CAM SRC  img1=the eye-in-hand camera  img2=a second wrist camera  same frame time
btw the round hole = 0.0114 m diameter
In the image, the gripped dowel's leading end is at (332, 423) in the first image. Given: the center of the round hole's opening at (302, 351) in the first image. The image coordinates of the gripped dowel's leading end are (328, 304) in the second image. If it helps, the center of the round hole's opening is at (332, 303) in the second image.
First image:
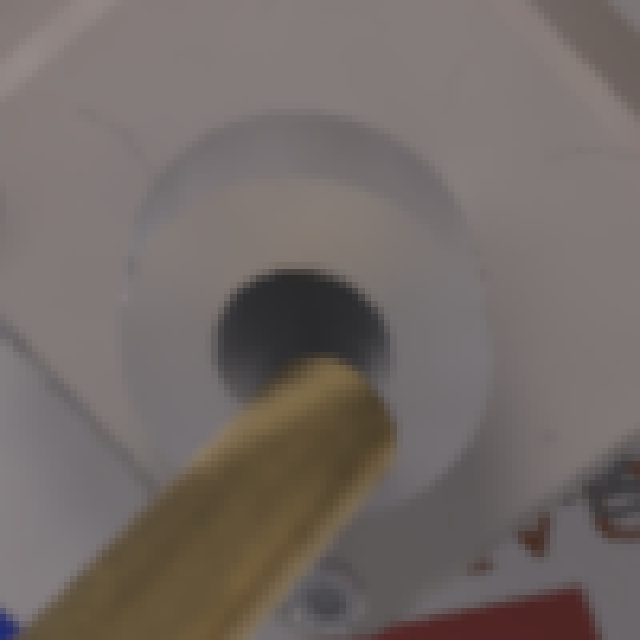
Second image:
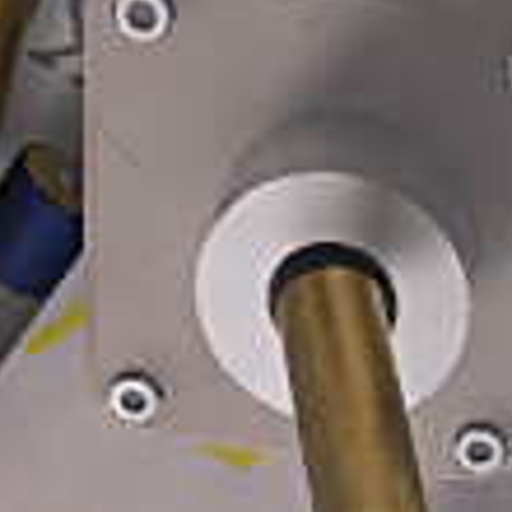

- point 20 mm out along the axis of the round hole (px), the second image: (303, 425)
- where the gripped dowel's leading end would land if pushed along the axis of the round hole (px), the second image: (335, 273)
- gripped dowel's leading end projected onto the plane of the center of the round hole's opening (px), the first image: (332, 384)

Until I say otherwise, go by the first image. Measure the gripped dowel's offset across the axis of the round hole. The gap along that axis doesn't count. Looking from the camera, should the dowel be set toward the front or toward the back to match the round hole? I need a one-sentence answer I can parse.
It should be set toward the front.

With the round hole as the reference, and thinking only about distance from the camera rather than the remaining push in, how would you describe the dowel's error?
Further from the camera than the target
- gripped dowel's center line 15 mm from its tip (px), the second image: (355, 437)

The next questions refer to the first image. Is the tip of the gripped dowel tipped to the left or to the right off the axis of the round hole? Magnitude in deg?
22° right
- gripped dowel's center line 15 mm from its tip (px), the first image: (236, 528)

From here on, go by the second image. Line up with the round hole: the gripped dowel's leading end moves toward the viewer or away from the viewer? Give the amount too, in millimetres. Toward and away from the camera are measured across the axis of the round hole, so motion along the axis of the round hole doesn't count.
3 mm away

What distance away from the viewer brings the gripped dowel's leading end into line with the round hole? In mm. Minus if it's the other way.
+3

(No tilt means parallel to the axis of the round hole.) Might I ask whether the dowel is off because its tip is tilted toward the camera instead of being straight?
Yes

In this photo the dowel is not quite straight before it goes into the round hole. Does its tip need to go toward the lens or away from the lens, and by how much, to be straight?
Away from the lens, 12°
